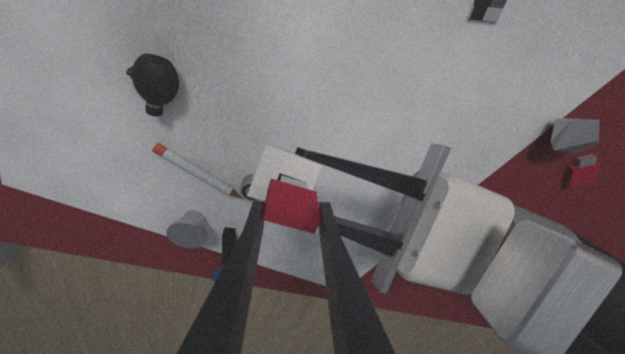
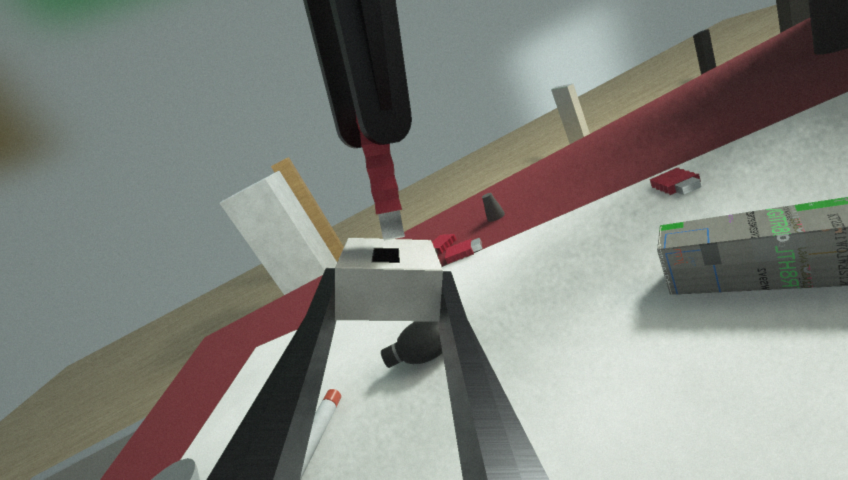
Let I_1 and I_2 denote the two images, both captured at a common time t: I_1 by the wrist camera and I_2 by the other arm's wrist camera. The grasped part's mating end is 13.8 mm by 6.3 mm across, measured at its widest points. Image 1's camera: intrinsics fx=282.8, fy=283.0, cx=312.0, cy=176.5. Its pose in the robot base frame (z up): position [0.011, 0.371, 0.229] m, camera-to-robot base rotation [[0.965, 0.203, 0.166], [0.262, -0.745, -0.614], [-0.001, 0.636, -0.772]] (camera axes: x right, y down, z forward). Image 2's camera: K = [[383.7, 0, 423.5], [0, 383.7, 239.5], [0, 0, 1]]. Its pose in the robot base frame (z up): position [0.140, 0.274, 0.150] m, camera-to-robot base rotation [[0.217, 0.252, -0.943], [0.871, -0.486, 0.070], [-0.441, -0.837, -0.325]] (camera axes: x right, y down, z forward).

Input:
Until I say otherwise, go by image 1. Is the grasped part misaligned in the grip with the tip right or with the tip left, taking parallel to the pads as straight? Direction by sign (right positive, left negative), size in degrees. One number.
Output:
0

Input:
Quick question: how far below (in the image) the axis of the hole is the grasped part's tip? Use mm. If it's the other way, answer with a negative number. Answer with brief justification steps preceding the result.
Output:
Tip at (292, 184), hole at (290, 184)
Gap along the axis ≈ 6.8 mm
Pushed straight in, it lands at (291, 181)
Its miss has a component of 3.1 px up in the image
Scale that way ≈ 1.78 px/mm
Offset = 3.1 / 1.78 = 1.7 mm
Answer: -1.7

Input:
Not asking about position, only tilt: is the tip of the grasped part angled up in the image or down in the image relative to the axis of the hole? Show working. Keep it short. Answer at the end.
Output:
Tip at (292, 184)
30 mm back along its center line: (291, 212)
If it were straight, that would be at (296, 198)
The difference has a component of 14.2 px down in the image
At about 2.27 px/mm, that's 14.2 / 2.27 = 6.3 mm
Its back end leans asin(6.3 / 30) = 12° that way, so its tip points up in the image
Answer: up

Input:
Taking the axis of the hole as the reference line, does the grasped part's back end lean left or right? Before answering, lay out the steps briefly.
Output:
Tip at (292, 184)
30 mm back along its center line: (291, 212)
If it were straight, that would be at (296, 198)
The difference has a component of 5.2 px left
At about 2.35 px/mm, that's 5.2 / 2.35 = 2.2 mm
Its back end leans asin(2.2 / 30) = 4° that way, so its tip points right
Answer: left

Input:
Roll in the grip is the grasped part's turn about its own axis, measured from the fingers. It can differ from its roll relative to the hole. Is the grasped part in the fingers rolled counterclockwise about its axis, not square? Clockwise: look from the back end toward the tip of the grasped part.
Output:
no
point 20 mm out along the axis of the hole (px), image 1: (292, 193)
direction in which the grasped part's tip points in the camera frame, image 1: [-0.05, -0.38, 0.92]
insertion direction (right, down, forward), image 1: [-0.13, -0.18, 0.98]
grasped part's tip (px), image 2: (392, 233)
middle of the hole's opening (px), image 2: (386, 254)
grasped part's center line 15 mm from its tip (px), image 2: (383, 185)
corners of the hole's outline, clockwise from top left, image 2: (374, 247), (398, 248), (399, 262), (372, 262)
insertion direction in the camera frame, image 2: [-0.05, 0.97, 0.25]
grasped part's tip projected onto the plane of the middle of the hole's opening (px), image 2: (392, 254)
